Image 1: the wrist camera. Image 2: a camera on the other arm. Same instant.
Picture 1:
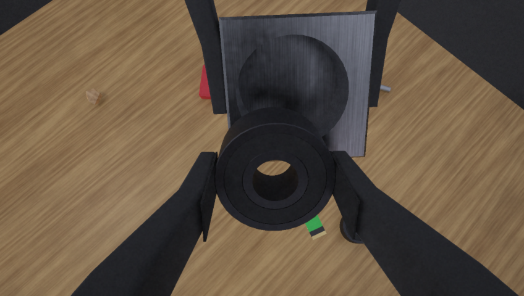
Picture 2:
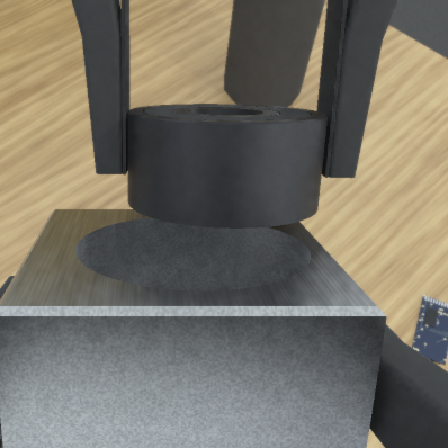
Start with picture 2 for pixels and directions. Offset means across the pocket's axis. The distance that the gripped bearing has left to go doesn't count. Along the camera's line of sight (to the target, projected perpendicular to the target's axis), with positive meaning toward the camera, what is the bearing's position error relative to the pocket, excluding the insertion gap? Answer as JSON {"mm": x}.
{"mm": -23.6}
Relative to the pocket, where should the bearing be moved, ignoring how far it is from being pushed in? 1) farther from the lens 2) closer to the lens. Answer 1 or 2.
2
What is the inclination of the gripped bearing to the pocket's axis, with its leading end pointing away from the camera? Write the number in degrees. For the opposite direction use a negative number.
0
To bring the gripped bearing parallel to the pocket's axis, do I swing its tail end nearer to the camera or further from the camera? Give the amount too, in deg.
0 deg
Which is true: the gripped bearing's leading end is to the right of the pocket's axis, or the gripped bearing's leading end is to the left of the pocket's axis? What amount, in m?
right, 0.0051 m
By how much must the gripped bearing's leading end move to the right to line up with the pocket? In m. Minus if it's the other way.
-0.0051
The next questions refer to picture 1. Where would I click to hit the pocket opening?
(292, 93)
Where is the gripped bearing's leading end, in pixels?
(272, 157)
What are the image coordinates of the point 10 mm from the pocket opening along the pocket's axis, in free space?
(296, 100)
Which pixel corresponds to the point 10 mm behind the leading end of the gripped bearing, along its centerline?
(274, 169)
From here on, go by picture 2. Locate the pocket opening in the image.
(191, 246)
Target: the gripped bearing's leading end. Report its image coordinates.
(221, 202)
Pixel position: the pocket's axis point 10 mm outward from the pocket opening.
(193, 188)
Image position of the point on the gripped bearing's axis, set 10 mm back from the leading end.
(224, 153)
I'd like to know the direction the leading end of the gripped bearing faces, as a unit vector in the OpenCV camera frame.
[-0.01, 0.94, 0.34]
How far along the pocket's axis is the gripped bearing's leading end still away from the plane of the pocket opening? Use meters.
0.0022 m
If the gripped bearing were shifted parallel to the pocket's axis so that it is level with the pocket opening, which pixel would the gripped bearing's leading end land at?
(221, 212)
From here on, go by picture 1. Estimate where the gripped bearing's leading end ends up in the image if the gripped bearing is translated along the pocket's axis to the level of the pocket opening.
(272, 155)
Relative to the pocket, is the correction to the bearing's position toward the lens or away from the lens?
Toward the lens
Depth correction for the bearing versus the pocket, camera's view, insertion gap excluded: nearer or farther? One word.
nearer
